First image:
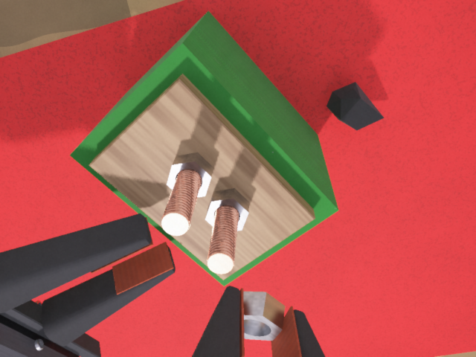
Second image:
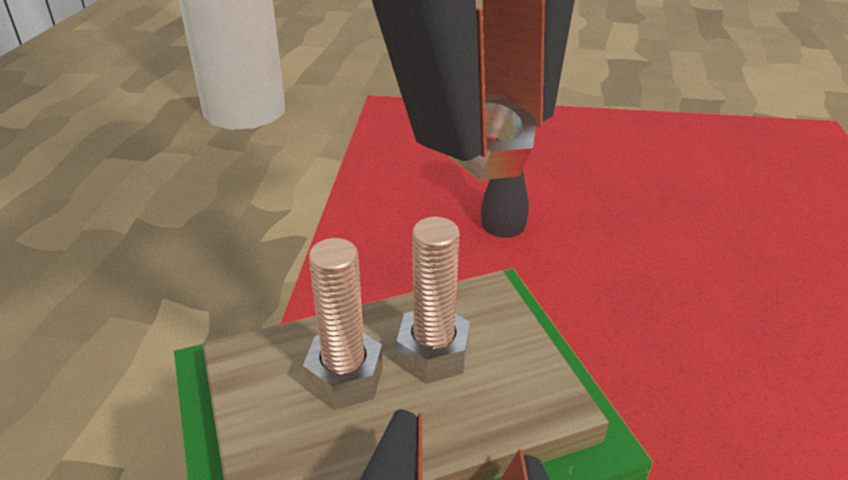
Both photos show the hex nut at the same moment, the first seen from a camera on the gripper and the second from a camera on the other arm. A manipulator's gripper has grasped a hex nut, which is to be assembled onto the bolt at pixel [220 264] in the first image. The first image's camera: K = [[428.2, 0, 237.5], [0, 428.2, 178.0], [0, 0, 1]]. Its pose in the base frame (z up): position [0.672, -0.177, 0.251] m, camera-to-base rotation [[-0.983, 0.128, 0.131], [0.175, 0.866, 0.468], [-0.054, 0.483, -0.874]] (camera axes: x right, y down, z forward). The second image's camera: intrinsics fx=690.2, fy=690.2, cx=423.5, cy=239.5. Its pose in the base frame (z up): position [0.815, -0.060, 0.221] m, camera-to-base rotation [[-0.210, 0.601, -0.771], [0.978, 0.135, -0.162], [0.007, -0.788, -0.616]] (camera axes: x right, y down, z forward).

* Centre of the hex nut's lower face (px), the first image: [257, 304]
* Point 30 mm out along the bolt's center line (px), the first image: [211, 331]
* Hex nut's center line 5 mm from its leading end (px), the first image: [255, 317]
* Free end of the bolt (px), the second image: [435, 229]
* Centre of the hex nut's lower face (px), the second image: [485, 151]
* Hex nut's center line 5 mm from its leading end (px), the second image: [491, 134]
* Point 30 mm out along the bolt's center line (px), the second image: [438, 99]
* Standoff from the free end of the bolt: 12.9 mm
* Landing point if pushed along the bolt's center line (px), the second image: [481, 201]
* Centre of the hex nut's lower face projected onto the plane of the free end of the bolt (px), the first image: [258, 277]

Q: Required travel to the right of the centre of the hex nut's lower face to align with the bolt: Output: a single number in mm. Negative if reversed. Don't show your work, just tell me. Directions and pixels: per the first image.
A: -13.8

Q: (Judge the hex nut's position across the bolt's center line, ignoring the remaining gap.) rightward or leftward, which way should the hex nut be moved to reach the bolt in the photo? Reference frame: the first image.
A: leftward

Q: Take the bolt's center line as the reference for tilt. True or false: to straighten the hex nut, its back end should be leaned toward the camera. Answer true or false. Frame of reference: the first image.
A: true

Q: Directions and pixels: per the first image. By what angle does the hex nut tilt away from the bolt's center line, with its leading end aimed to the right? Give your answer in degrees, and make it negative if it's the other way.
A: +7

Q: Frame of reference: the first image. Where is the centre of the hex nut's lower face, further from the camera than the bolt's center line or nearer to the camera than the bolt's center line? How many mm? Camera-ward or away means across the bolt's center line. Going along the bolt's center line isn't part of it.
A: 4.8 mm further

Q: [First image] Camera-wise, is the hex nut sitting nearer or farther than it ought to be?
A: farther

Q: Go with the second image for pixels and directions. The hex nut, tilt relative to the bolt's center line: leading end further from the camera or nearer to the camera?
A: Further

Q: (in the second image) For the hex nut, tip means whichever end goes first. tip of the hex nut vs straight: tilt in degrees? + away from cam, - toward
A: +12°
